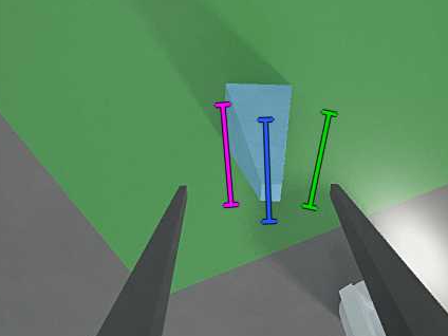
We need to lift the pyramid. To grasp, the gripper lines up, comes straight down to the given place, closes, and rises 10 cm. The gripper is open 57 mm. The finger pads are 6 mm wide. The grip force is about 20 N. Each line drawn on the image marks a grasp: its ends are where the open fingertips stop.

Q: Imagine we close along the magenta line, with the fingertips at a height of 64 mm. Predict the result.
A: The fingers miss it, and close on air.
